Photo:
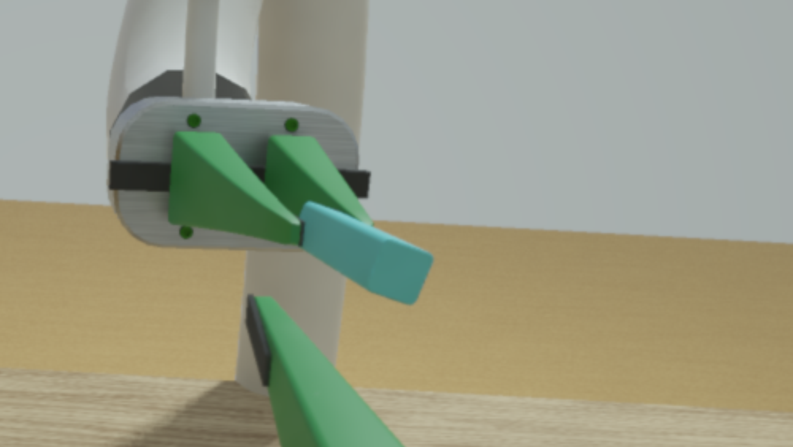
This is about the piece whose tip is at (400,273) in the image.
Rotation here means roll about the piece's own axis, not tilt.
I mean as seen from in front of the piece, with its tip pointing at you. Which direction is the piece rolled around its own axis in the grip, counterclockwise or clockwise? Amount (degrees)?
Clockwise, 17 degrees
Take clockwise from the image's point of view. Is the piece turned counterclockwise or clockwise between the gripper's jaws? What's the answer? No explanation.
Clockwise
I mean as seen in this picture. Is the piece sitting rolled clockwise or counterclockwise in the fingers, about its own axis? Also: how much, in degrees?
Clockwise, 17 degrees
